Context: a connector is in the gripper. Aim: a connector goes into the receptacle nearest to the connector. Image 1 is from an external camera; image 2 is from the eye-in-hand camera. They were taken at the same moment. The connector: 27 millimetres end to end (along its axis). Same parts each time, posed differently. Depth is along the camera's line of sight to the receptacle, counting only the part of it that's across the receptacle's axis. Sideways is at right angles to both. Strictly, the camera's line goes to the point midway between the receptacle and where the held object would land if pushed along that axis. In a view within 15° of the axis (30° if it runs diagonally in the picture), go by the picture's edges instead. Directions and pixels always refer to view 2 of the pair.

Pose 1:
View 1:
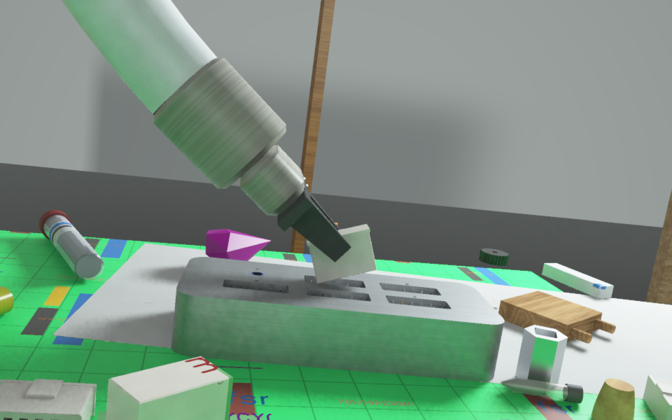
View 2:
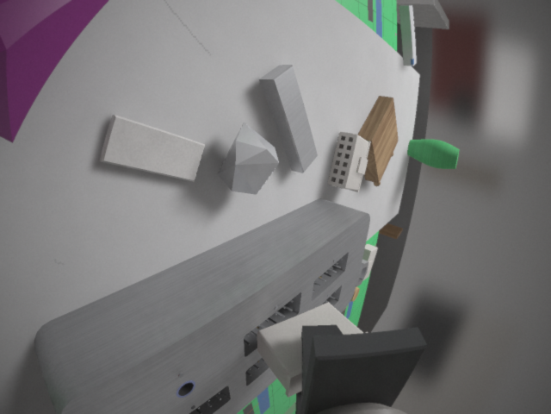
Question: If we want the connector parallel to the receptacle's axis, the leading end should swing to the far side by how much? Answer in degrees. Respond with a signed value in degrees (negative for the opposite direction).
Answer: -13
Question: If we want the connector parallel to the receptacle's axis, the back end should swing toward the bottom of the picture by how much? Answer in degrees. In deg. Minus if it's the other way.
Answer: -15
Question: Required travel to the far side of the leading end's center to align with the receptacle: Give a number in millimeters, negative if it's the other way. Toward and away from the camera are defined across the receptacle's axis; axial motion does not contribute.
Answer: -5.7
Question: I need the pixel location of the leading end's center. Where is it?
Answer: x=294, y=326
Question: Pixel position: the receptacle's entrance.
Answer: x=274, y=323
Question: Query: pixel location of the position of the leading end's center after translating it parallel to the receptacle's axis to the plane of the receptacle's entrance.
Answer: x=283, y=320
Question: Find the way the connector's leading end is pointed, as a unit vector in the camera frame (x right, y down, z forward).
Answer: [-0.50, -0.34, 0.79]
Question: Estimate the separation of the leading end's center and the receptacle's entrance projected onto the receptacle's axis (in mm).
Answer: 6.6 mm

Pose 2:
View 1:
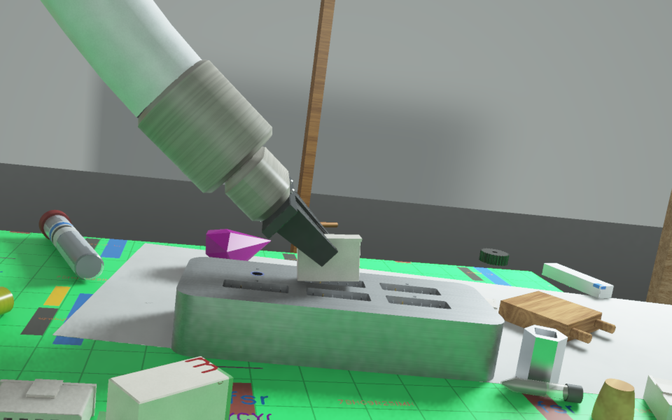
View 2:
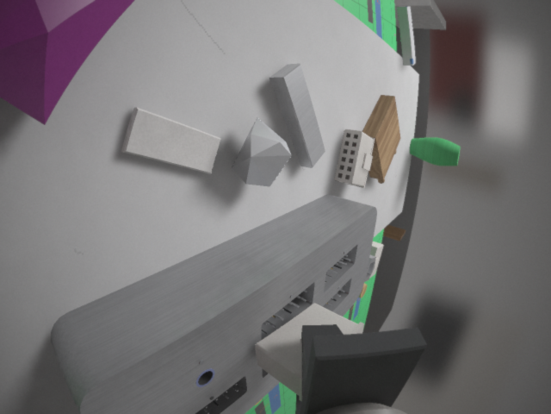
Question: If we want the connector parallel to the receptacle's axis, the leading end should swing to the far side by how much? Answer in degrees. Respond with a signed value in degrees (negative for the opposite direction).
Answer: -7
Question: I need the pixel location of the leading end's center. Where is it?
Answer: x=287, y=333
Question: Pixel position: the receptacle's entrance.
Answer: x=290, y=313
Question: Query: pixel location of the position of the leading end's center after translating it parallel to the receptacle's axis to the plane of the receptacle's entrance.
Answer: x=281, y=329
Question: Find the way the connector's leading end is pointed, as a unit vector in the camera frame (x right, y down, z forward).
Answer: [-0.70, -0.20, 0.69]
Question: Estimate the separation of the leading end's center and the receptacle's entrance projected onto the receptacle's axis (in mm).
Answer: 3.4 mm
